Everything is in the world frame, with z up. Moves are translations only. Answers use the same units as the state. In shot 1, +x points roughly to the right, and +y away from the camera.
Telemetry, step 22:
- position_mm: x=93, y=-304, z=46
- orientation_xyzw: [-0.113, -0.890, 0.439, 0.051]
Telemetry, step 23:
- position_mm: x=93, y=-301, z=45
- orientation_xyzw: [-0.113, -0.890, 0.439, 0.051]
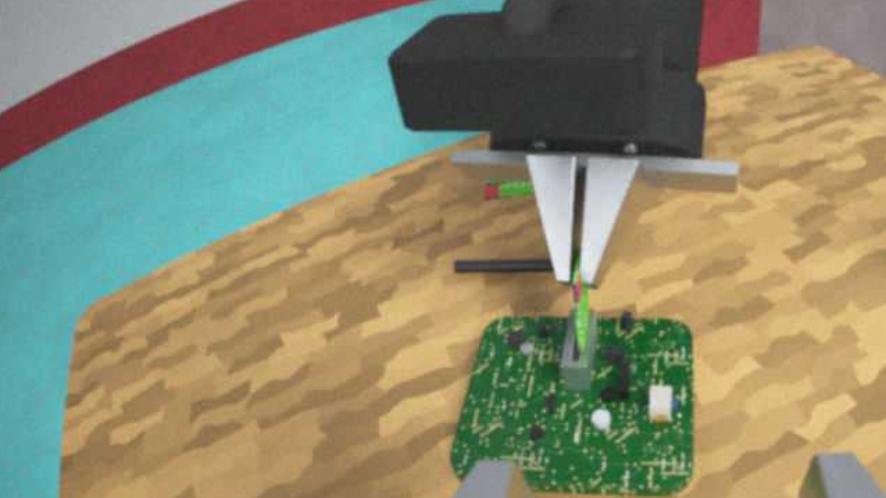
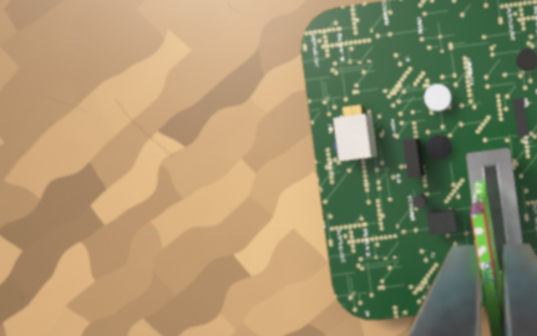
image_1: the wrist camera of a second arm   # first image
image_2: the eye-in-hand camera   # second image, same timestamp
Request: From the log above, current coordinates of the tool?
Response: x=93, y=-301, z=45
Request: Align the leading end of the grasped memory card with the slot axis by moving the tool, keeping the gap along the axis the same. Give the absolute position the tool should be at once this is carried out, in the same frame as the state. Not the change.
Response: x=90, y=-303, z=45
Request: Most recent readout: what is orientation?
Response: [-0.113, -0.890, 0.439, 0.051]
